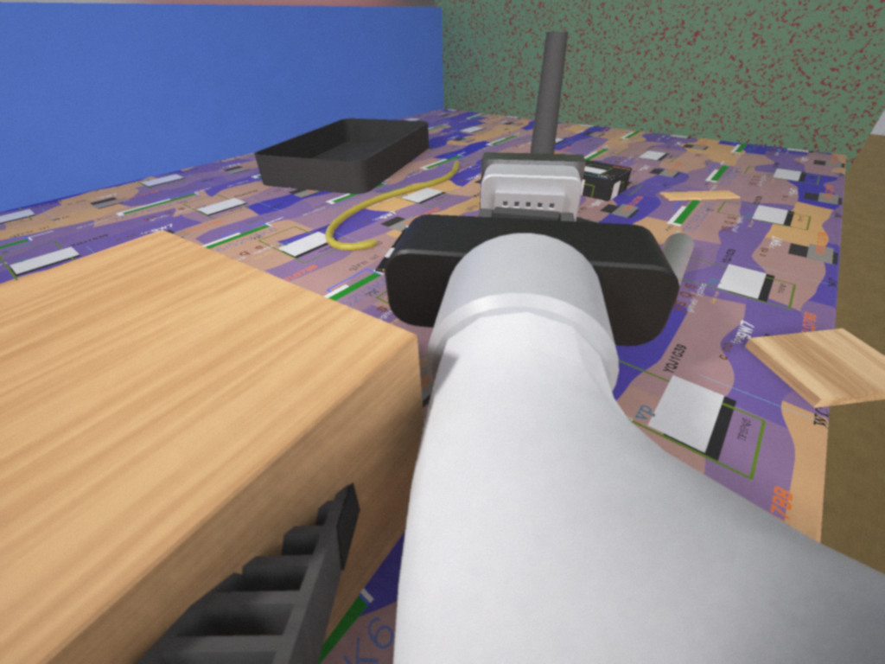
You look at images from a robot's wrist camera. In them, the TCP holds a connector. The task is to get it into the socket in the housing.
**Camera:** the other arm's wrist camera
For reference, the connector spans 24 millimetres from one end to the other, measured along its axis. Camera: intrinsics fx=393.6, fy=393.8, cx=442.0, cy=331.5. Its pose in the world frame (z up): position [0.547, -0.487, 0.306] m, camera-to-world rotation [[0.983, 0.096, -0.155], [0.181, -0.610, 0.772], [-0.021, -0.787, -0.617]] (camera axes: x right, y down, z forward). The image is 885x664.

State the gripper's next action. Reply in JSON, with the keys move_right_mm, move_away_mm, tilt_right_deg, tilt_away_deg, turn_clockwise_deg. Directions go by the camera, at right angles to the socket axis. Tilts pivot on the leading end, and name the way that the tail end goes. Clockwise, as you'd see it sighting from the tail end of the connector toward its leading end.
{"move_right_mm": 0.0, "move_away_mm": 0.0, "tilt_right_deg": 5, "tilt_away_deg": 4, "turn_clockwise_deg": 0}
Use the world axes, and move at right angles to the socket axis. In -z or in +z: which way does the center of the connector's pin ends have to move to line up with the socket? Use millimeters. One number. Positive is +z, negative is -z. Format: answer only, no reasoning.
0.0
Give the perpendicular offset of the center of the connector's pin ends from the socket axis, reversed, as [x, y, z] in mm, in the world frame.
[0.0, 0.0, 0.0]
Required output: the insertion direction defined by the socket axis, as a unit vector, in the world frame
[0.00, 1.00, 0.00]
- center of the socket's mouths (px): (528, 205)
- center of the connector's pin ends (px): (528, 210)
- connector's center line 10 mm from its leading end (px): (526, 215)
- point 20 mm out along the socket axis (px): (527, 215)
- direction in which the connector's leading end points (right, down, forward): [0.28, -0.55, 0.79]
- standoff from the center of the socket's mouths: 10.6 mm
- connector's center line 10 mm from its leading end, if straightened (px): (527, 216)
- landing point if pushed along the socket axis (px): (528, 204)
